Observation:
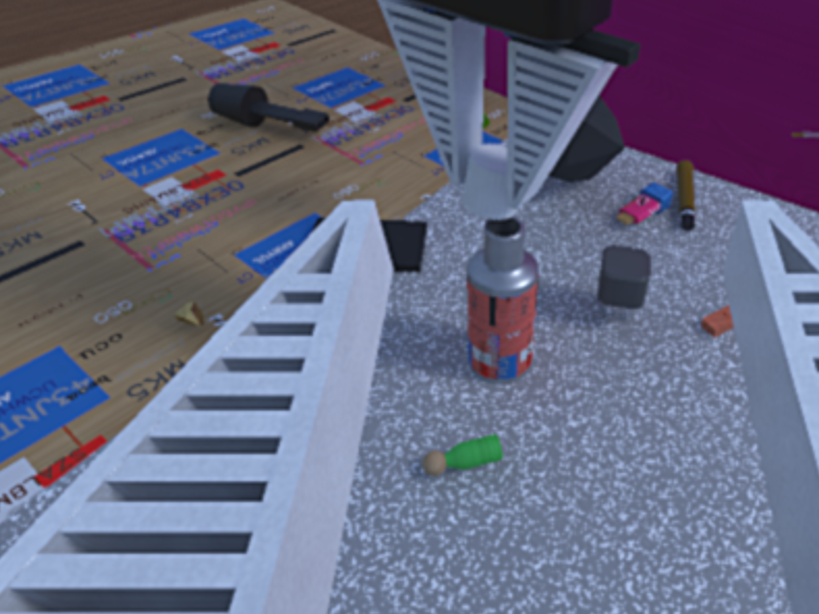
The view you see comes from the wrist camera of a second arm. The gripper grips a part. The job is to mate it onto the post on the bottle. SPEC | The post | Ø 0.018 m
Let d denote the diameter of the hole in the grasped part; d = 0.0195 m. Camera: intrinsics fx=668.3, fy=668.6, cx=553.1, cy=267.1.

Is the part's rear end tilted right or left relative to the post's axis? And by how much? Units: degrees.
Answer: right, 9°
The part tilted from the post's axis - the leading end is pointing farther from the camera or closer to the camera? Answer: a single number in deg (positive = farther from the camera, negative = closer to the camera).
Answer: -3
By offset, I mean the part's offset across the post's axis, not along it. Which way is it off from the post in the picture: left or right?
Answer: Left
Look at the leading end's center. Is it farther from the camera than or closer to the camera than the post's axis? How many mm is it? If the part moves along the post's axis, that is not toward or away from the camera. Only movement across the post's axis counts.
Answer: farther, 4.8 mm
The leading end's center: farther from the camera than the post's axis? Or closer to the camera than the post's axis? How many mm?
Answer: farther, 4.8 mm
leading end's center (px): (490, 203)
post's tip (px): (504, 226)
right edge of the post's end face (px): (524, 226)
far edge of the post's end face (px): (504, 213)
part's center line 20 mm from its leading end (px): (498, 163)
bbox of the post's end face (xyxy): [483, 213, 524, 238]
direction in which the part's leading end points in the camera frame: [-0.22, 0.77, 0.59]
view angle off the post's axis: 53°
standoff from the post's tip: 8.4 mm
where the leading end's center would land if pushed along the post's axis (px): (490, 219)
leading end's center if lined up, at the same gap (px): (504, 210)
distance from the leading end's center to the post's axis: 7.9 mm
